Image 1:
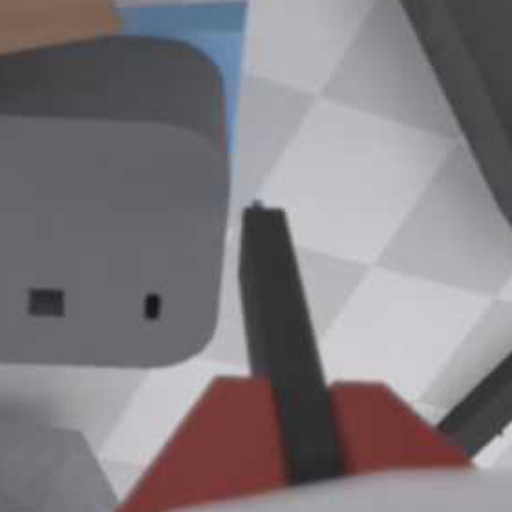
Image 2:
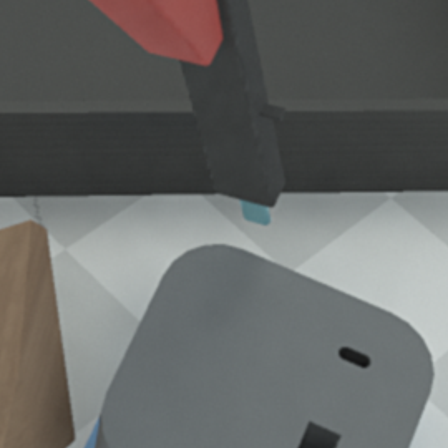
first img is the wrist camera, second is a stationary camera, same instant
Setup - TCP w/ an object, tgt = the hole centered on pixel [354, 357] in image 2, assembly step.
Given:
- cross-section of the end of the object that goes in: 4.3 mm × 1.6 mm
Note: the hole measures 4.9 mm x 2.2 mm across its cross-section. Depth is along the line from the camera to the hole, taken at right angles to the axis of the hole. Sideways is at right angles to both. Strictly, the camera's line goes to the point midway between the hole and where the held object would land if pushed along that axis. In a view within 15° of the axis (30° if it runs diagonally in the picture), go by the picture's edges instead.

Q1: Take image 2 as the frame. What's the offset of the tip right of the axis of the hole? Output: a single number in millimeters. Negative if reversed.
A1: -20.8
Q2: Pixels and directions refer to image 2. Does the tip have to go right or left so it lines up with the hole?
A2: Right
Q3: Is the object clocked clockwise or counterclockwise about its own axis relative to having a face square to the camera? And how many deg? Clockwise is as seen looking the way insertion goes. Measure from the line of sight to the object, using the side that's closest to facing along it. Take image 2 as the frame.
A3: 33.0 deg clockwise
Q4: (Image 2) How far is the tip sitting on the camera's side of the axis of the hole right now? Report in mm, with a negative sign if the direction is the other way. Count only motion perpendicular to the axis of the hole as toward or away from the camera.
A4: -11.9
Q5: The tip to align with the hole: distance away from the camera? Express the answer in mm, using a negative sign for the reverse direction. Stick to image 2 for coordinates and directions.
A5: -11.9
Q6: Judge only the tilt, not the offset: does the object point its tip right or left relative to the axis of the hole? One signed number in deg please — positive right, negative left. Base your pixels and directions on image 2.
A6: 16.5
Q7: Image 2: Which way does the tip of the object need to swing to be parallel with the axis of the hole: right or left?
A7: Left
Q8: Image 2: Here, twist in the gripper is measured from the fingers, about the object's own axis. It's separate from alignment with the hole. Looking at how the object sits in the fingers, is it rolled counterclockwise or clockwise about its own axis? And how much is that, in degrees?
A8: 0.0 deg
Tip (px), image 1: [256, 214]
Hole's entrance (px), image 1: [152, 307]
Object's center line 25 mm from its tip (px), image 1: [273, 309]
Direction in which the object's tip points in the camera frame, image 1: [-0.01, -0.27, 0.96]
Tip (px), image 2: [257, 218]
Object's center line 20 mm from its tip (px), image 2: [239, 142]
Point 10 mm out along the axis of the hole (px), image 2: [369, 331]
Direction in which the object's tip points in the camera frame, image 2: [0.25, 0.52, 0.81]
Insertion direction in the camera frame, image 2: [-0.01, 0.43, 0.90]
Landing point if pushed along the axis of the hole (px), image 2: [252, 233]
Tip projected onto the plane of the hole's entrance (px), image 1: [254, 188]
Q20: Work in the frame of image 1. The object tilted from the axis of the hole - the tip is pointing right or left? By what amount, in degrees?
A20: 1.0 deg left
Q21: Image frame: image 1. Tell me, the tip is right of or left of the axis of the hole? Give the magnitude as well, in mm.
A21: 13.5 mm right
